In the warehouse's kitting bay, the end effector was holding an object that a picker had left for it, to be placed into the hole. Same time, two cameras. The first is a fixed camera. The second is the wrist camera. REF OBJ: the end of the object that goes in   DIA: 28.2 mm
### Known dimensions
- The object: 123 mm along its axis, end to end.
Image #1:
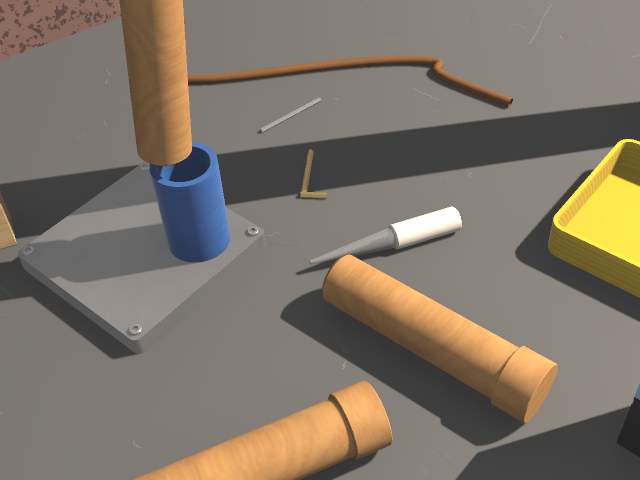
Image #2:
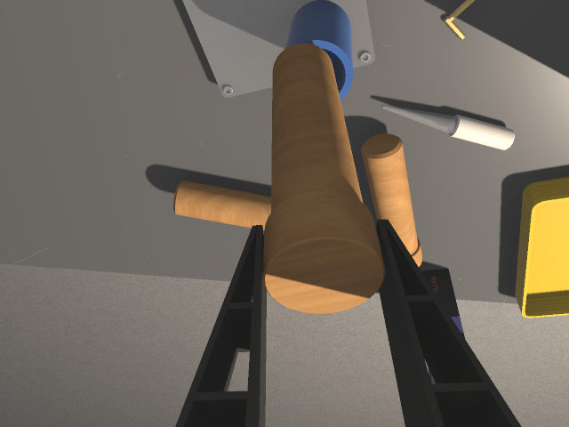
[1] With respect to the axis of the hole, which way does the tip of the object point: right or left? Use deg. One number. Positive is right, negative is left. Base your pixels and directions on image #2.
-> -6

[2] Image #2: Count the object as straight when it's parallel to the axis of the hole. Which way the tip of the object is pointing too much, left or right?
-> It points too much to the left.

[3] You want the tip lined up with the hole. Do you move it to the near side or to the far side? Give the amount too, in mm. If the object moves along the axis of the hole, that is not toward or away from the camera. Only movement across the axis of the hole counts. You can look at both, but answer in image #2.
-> 5.6 mm to the far side

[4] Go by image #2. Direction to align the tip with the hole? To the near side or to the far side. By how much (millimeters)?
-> 5.6 mm to the far side
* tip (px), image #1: [164, 151]
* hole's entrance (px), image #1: [183, 163]
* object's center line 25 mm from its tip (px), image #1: [161, 111]
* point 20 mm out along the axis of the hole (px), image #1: [177, 134]
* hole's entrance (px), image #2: [316, 76]
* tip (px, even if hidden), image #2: [302, 71]
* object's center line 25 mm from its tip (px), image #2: [305, 97]
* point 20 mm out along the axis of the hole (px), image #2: [314, 96]
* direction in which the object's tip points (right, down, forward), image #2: [-0.02, -0.69, 0.73]
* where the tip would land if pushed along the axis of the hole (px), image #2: [303, 64]
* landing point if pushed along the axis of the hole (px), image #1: [167, 162]
